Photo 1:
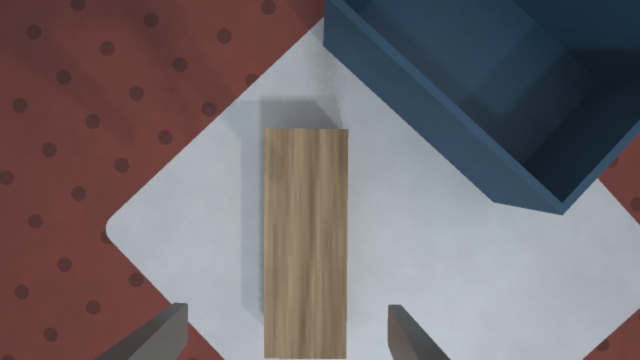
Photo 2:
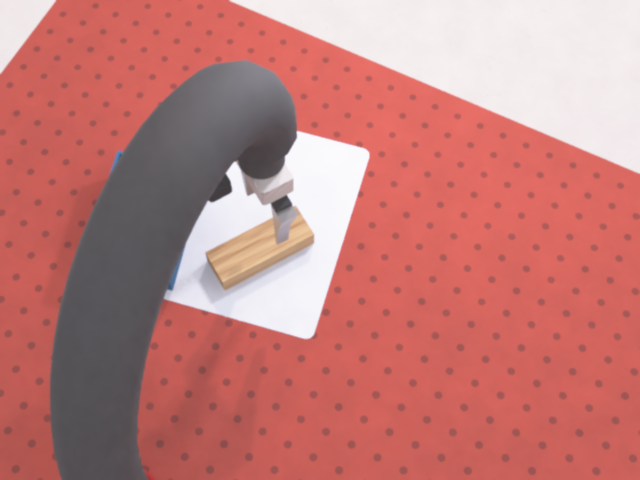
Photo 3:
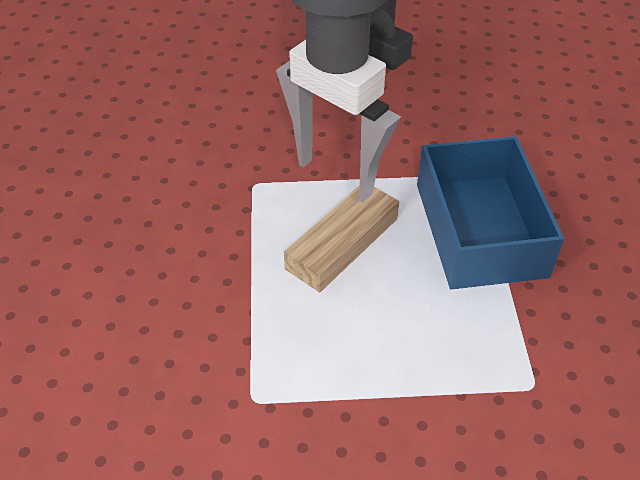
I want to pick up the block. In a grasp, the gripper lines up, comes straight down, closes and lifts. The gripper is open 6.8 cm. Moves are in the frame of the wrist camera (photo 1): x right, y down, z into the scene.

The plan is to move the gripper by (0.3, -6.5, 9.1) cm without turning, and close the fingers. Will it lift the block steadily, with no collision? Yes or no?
Yes

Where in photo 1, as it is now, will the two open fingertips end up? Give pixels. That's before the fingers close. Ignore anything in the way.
(252, 153) and (362, 154)

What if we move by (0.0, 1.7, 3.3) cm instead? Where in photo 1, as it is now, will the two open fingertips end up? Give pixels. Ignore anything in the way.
(218, 328) and (372, 329)

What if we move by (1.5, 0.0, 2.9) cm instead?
(249, 292) and (407, 293)

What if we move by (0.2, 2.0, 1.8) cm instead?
(210, 353) and (383, 355)

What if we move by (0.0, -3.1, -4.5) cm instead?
(96, 266) and (430, 269)

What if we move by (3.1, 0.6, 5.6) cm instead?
(293, 285) and (425, 287)
